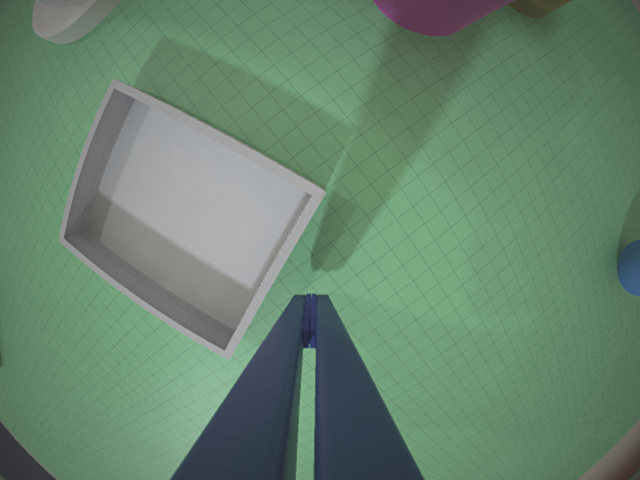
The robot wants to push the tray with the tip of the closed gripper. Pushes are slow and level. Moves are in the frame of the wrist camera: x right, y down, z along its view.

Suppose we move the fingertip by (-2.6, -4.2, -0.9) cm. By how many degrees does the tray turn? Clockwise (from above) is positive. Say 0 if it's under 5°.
-18
